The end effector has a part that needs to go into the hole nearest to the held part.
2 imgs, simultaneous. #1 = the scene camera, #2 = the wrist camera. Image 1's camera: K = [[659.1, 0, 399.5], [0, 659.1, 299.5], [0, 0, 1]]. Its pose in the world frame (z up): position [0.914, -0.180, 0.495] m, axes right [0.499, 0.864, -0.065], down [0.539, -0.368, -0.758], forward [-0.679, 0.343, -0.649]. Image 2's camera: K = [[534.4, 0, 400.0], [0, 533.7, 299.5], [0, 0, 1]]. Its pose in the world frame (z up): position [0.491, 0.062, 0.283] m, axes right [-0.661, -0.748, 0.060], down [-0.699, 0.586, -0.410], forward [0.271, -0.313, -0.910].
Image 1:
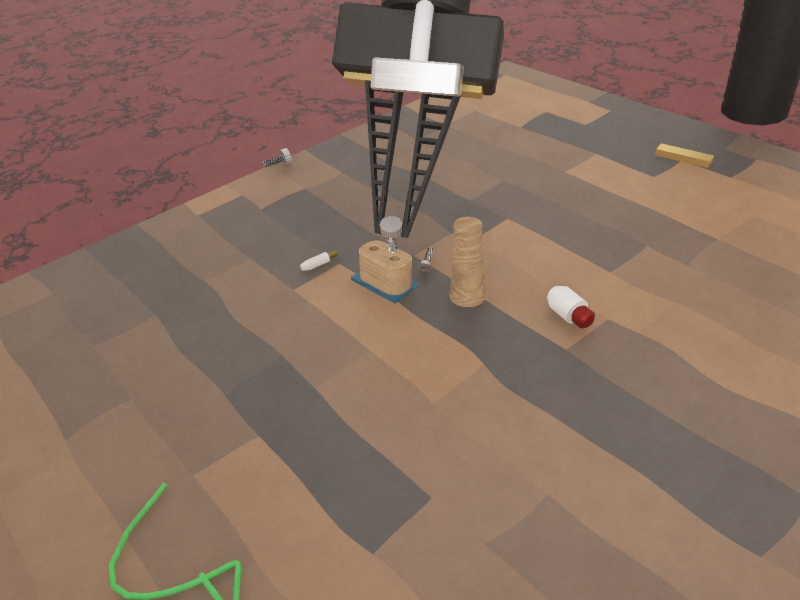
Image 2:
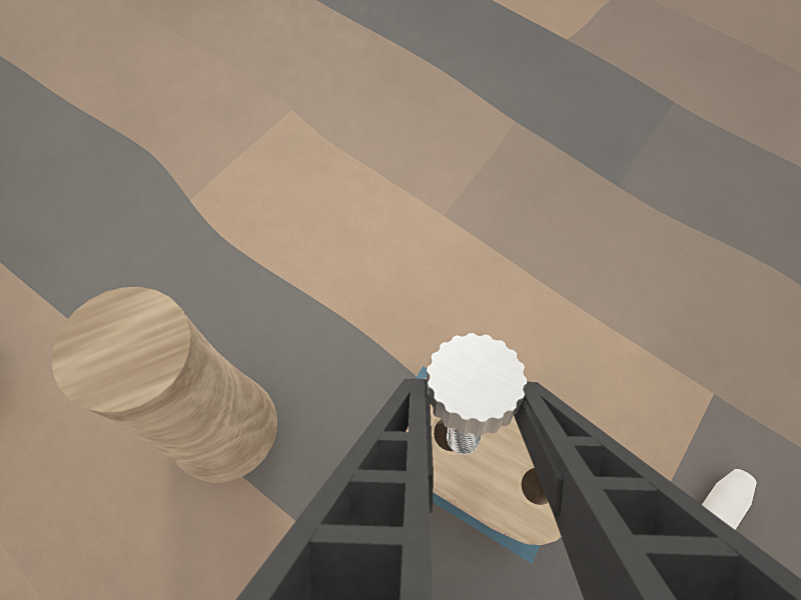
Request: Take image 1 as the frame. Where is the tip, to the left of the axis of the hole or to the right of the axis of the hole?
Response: left
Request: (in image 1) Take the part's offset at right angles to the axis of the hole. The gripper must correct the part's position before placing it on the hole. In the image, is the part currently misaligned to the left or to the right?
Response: To the left
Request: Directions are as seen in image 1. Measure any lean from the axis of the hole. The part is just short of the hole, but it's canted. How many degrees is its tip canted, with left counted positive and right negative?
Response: -2.4°
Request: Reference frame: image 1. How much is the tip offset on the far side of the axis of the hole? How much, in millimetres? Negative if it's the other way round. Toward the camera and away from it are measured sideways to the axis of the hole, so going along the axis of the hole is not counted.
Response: 2
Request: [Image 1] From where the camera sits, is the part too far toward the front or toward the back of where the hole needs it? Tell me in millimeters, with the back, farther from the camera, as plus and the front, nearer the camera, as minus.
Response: +2 mm
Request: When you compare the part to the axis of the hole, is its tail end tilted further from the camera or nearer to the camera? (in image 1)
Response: nearer
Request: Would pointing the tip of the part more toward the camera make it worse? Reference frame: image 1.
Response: No
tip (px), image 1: (392, 249)
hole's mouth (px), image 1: (394, 257)
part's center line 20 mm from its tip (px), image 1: (391, 234)
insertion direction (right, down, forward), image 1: [-0.01, 0.81, 0.59]
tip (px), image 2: (462, 439)
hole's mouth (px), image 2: (451, 433)
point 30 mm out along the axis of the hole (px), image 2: (465, 419)
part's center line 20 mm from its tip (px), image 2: (470, 403)
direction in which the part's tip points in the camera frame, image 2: [0.01, 0.59, 0.80]
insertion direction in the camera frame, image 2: [-0.01, 0.33, 0.95]
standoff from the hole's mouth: 7 mm
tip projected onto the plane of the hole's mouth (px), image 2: (459, 441)
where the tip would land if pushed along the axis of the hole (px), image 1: (392, 256)
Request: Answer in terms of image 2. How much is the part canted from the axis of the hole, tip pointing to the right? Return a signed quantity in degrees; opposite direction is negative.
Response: 1.1
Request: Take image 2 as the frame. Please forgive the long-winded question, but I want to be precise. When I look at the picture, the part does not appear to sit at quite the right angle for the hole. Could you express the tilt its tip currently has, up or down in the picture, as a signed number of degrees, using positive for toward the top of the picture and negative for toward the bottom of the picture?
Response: -17.4°
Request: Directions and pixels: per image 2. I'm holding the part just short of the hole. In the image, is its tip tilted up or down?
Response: Down
